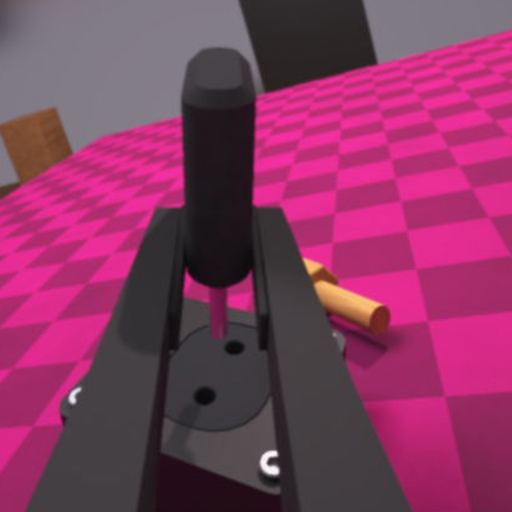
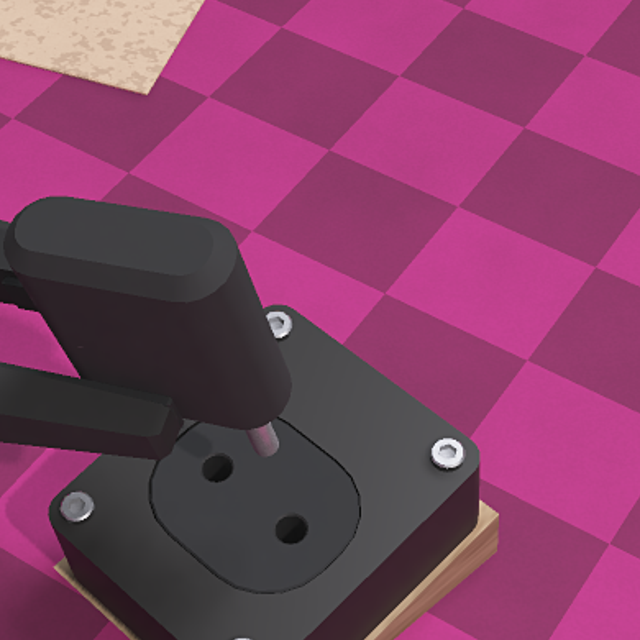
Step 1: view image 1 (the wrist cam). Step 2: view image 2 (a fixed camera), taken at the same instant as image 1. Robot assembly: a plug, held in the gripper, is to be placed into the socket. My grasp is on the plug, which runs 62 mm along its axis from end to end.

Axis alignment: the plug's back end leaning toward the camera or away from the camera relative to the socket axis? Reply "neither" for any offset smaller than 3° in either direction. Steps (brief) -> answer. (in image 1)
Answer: Tip at [218, 306]
50 mm back along its center line: [218, 121]
If it were straight, that would be at [199, 115]
The difference has a component of 6.3 px toward the camera
At about 1.28 px/mm, that's 6.3 / 1.28 = 4.9 mm
Its back end leans asin(4.9 / 50) = 6° that way, so its tip points away from the camera
=> Toward
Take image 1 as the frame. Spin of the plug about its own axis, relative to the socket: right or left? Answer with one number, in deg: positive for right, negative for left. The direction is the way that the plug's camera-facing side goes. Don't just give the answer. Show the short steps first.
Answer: Across its tip, its midline runs from [210, 306] to [226, 306]
Matched to the socket, that would run from [211, 303] to [226, 308]
So it's rolled about 25° right
=> +25
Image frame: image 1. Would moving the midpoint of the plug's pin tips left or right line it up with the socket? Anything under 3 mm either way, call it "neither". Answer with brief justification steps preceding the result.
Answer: Tip at [218, 306], socket at [220, 369]
Gap along the axis ≈ 23.4 mm
Pushed straight in, it lands at [226, 380]
Its miss has a component of 4.6 px right
Scale that way ≈ 3.73 px/mm
Offset = 4.6 / 3.73 = 1.2 mm
=> neither
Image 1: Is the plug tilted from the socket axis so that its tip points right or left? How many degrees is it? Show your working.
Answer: Tip at [218, 306]
50 mm back along its center line: [218, 121]
If it were straight, that would be at [199, 115]
The difference has a component of 18.2 px right
At about 4.63 px/mm, that's 18.2 / 4.63 = 3.9 mm
Its back end leans asin(3.9 / 50) = 4° that way, so its tip points left
=> 4° left
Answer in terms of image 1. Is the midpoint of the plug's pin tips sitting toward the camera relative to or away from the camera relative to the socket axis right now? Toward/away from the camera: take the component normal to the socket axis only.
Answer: Toward
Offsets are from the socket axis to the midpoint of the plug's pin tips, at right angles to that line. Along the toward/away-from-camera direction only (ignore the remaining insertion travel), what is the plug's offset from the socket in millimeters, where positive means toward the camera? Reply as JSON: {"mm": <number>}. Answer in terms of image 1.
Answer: {"mm": 3.9}
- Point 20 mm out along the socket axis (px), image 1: [214, 308]
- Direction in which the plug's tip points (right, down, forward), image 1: [0.00, 0.91, 0.41]
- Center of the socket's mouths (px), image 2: [253, 497]
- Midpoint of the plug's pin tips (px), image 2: [215, 435]
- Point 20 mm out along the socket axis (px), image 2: [241, 443]
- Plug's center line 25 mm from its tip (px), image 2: [178, 365]
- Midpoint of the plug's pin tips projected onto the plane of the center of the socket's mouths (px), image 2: [230, 499]
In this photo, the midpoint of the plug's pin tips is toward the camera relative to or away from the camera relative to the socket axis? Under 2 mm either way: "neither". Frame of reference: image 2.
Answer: neither
